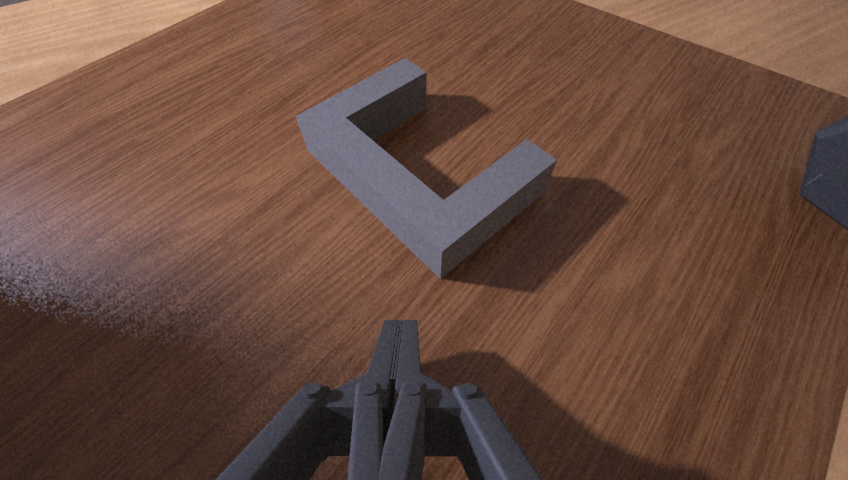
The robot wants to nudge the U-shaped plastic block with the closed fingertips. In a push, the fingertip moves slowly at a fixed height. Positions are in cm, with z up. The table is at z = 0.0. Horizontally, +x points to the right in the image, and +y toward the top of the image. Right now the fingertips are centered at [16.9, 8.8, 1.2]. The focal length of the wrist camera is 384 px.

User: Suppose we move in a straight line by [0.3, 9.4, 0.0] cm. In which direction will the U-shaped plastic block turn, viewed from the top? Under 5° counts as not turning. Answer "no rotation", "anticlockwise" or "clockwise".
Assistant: anticlockwise
